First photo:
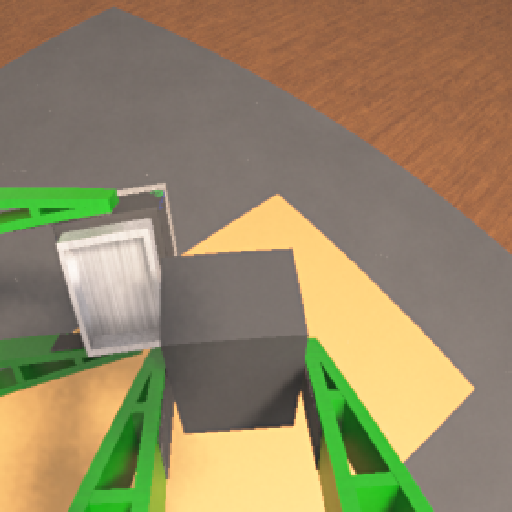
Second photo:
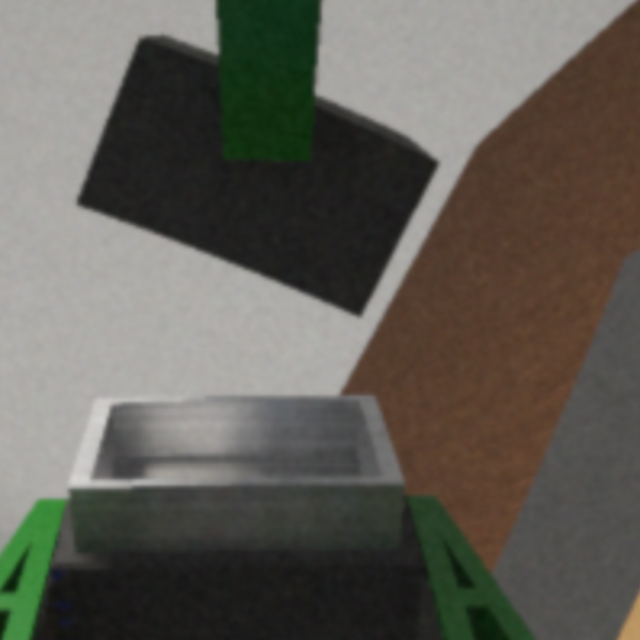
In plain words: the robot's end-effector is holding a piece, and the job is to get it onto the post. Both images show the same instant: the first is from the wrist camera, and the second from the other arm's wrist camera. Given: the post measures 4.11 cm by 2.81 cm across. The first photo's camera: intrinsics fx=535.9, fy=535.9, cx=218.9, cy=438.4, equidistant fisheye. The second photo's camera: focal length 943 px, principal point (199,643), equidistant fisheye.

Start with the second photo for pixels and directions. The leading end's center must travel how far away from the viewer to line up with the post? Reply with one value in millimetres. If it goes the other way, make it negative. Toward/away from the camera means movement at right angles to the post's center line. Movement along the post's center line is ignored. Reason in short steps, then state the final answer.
The second photo: leading end at (224,236), post at (235,435)
The first photo: leading end at (230,308), post at (115,296)
Let g be the gap along the axis, d the offset away from the second photo's camera, and s the offset to the right in the second photo
s ≈ -1.1 mm
In the second photo it looks 32.3 mm out along the axis: 0.91 g + 0.42 d = 32.3
In the first photo it looks 30.5 mm across the axis (right is positive): 0.89 d + 0.46 s = 30.5
Solving: g = 19.4 mm, d = 34.8 mm
=> -34.8
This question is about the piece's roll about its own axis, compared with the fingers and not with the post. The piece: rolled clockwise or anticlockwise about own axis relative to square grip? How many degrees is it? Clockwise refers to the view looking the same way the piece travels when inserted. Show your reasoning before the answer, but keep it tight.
Across its leading end, its midline runs from (93,186) to (352,290)
Square in the fingers, that would run from (93,187) to (352,289)
So it's rolled about 0°
=> 0 degrees
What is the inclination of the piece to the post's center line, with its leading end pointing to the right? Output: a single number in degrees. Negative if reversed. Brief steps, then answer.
Leading end at (224,236)
10 mm back along its center line: (249,180)
If it were straight, that would be at (223,175)
The difference has a component of 25.7 px to the right
At about 6.47 px/mm, that's 25.7 / 6.47 = 4.0 mm
Its rear end leans asin(4.0 / 10) = 24° that way, so its leading end points to the left
=> -24
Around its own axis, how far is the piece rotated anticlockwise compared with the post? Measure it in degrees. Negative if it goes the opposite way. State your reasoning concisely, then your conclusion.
Across its leading end, its midline runs from (93,186) to (352,290)
Matched to the post, that would run from (92,187) to (351,288)
So it's rolled about 2° clockwise
=> -2
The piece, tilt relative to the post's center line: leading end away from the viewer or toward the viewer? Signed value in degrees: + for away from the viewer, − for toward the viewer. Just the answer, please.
1
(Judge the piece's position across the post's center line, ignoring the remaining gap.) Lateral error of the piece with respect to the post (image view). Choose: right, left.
Left
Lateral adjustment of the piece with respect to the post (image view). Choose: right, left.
Right
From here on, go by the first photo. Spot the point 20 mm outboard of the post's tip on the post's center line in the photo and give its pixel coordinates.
(105,328)
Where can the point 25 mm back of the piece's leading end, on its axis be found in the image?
(236,387)
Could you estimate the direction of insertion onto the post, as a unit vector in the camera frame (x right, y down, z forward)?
[-0.03, -0.67, 0.74]
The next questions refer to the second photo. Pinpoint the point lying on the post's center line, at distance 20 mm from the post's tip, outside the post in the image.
(233,292)
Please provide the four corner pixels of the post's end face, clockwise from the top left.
(96,399), (374,396), (405,484), (67,488)
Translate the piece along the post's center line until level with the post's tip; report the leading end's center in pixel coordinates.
(227,348)
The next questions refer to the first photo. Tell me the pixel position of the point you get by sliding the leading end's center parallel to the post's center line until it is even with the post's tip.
(227,278)
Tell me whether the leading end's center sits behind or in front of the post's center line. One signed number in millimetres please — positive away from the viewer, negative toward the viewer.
-10.2
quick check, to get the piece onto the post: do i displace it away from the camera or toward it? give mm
away from the camera, 10.2 mm
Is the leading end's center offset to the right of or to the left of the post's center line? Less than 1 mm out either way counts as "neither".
Right
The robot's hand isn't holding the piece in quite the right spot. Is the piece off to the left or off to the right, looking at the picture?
It's off to the right.
